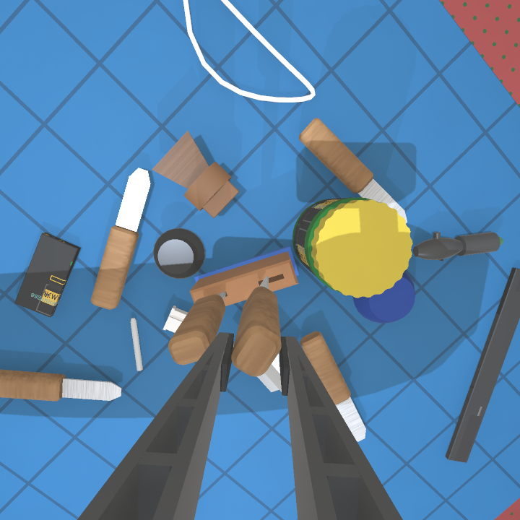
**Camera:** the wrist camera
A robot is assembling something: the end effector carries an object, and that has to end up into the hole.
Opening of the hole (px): [271, 279]
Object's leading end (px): [261, 283]
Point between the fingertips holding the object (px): [256, 346]
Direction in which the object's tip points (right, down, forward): [0.02, -0.17, 0.98]
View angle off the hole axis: 15°
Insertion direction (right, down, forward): [0.02, -0.19, 0.98]
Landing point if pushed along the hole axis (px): [261, 282]
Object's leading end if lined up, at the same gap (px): [271, 280]

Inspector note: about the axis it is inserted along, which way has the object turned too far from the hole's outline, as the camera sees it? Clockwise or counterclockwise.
counterclockwise

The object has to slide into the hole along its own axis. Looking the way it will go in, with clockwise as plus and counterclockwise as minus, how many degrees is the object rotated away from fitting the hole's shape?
-40°

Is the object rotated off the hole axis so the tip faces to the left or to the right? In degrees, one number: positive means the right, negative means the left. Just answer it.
0

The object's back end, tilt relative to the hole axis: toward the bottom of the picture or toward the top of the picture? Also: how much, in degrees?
Up, 1°

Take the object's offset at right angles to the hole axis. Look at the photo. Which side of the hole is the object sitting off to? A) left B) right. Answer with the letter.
A

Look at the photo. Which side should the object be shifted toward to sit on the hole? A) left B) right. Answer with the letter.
B

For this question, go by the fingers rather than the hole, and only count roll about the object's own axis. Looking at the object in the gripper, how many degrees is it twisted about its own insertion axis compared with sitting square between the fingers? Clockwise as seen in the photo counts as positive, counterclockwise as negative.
29°

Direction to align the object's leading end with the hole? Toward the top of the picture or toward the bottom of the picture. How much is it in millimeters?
Up, 1.8 mm
